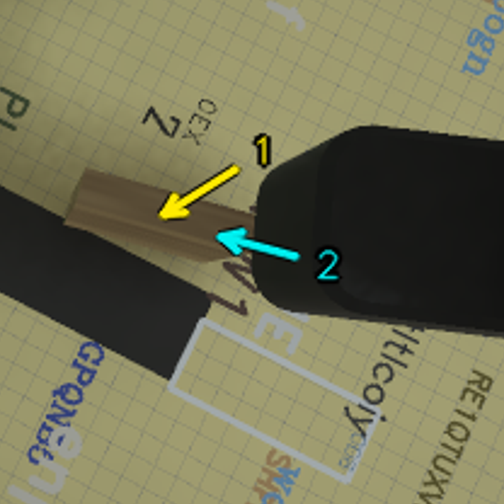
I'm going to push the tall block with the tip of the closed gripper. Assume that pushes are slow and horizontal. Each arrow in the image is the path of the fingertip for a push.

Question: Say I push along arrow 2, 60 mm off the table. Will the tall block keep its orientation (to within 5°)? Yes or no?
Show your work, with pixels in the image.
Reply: The push goes from (295, 256) to (221, 236).
In the image, it goes mostly left.
The center of mass is at (151, 220). Projected to the push's height, it's at (159, 215).
The push's line passes through the center of mass.
Pushing left, through the center of mass, slides it with almost no turn.
Answer: Yes
